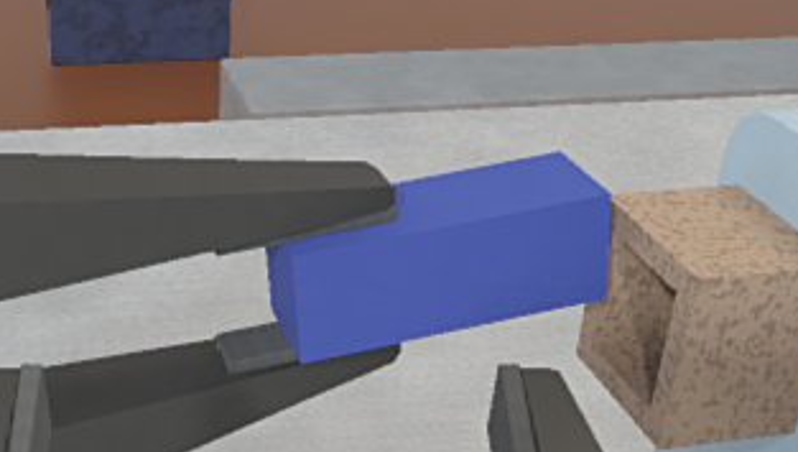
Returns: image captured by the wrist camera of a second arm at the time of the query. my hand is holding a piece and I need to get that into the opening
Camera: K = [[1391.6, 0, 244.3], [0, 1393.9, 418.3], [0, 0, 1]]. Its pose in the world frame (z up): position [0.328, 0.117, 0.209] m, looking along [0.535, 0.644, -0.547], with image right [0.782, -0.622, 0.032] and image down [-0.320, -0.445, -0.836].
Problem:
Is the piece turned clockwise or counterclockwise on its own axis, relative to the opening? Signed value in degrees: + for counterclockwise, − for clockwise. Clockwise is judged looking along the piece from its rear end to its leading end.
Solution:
+2

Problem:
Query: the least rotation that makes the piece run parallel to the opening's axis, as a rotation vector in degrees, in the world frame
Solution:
[3, 7, 0]

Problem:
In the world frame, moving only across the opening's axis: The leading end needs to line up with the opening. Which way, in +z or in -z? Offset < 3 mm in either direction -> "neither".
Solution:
-z

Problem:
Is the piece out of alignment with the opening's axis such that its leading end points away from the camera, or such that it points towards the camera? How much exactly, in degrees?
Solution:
towards, 4°

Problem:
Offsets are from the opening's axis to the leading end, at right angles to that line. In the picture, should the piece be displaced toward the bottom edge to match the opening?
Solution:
Yes

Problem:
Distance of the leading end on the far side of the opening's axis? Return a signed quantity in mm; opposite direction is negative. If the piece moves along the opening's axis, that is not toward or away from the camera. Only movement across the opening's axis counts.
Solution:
+4.4

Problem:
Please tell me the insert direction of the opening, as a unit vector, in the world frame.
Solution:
[0.91, -0.42, 0.00]

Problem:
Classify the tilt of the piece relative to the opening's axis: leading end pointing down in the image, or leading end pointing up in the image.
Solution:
up

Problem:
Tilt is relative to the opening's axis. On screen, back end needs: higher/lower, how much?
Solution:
Higher, 6°

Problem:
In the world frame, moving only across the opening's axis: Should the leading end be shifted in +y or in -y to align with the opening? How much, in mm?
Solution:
-y, 9.4 mm

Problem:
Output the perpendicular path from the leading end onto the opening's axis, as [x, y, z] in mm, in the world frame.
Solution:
[-4.3, -9.4, -9.4]
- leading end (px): (583, 224)
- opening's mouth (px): (631, 320)
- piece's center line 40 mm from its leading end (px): (296, 282)
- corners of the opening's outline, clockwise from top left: (613, 232), (677, 292), (650, 410), (591, 344)
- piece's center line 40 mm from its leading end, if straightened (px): (296, 247)
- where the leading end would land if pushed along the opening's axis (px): (608, 222)
